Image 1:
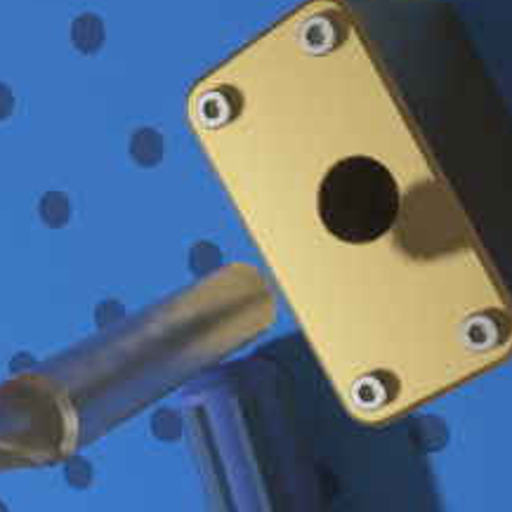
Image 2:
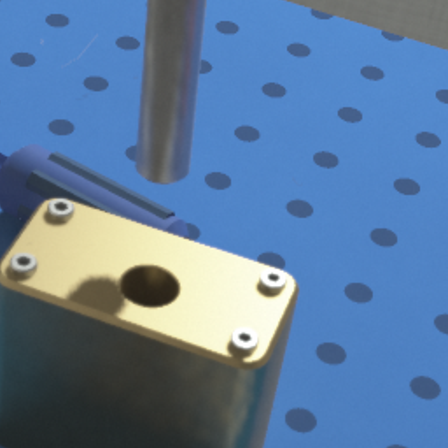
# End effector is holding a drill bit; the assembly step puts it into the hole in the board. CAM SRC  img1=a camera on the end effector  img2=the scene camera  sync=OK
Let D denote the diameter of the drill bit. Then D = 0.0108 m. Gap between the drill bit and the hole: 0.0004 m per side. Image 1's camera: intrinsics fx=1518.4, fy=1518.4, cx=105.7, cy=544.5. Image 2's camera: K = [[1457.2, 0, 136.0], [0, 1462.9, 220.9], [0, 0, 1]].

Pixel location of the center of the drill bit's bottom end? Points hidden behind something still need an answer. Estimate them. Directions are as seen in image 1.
[243, 299]
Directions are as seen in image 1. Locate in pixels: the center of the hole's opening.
[357, 200]
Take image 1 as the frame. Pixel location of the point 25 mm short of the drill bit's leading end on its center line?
[156, 350]
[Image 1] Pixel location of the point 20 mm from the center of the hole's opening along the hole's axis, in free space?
[305, 215]
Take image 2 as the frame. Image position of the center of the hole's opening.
[149, 285]
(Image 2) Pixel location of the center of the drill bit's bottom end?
[162, 171]
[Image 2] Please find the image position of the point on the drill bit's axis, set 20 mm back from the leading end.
[169, 83]
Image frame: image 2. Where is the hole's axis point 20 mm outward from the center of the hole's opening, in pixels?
[160, 209]
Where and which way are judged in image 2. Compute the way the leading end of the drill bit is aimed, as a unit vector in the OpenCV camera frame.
[-0.06, 0.81, 0.58]
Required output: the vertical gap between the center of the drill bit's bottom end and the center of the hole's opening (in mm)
16.2
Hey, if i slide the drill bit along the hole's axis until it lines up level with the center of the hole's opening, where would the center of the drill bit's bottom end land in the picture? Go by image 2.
[154, 232]
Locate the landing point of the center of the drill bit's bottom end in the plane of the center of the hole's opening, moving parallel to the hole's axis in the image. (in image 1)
[288, 282]
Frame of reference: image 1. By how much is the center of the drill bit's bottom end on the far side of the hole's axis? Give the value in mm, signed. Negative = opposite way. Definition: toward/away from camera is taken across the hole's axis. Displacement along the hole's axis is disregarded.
13.6
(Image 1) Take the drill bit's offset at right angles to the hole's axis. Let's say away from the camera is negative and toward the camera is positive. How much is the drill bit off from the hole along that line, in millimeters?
-13.6 mm
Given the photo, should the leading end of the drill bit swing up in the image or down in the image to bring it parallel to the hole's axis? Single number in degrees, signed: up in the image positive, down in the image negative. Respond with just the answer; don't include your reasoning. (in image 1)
-5
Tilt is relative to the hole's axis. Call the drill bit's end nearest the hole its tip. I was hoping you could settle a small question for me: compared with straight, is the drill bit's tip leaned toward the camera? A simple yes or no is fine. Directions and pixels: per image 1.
Yes
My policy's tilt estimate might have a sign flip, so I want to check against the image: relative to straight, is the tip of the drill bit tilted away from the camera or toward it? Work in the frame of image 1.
The tip is tilted toward the camera.
